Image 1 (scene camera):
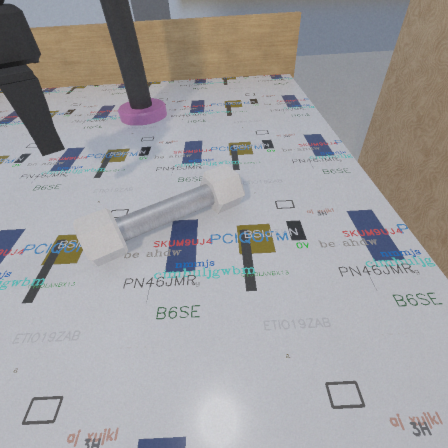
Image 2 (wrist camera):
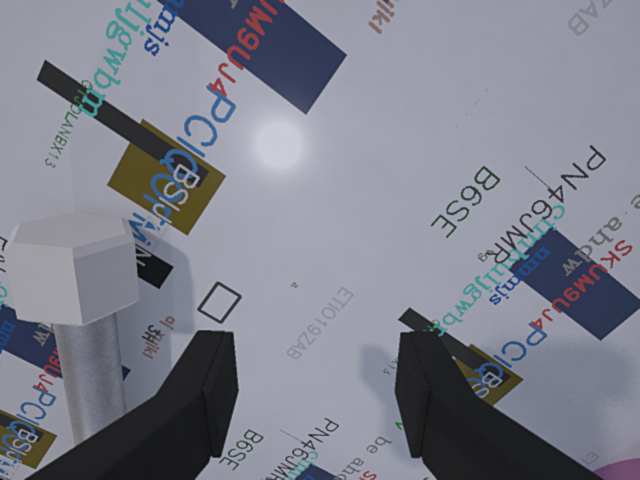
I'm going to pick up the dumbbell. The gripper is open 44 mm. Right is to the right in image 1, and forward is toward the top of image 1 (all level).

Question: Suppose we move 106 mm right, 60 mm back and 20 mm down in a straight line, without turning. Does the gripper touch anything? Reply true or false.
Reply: false
